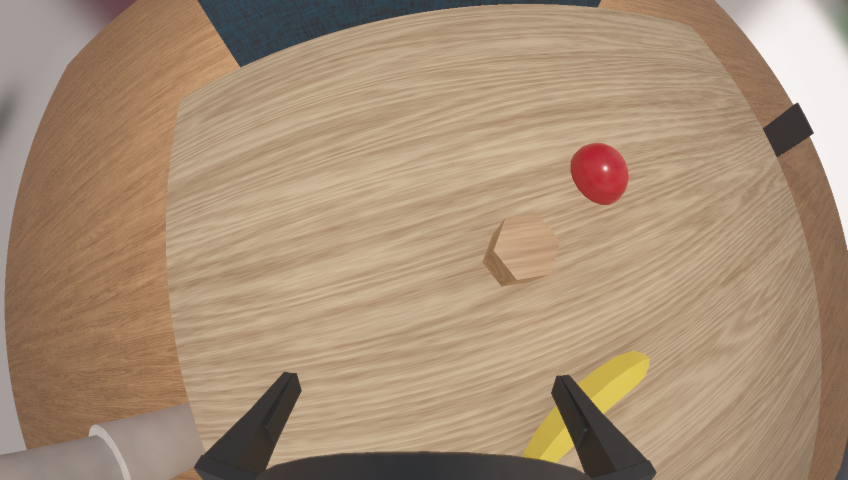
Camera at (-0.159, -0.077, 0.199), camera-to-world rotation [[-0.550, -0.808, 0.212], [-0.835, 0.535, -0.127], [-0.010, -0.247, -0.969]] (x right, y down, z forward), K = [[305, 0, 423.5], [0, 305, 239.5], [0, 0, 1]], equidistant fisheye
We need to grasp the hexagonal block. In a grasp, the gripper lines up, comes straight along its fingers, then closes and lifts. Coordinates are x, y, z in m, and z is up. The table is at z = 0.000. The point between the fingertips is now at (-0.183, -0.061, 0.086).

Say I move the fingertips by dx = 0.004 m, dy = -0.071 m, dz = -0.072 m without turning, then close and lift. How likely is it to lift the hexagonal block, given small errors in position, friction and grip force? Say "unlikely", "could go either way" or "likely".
unlikely

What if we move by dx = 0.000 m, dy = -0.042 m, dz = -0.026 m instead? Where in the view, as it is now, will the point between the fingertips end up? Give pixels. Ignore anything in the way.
(503, 325)

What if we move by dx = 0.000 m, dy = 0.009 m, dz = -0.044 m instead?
(411, 380)

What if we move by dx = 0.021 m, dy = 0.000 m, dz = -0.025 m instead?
(400, 339)

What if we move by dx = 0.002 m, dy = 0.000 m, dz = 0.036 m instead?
(420, 416)
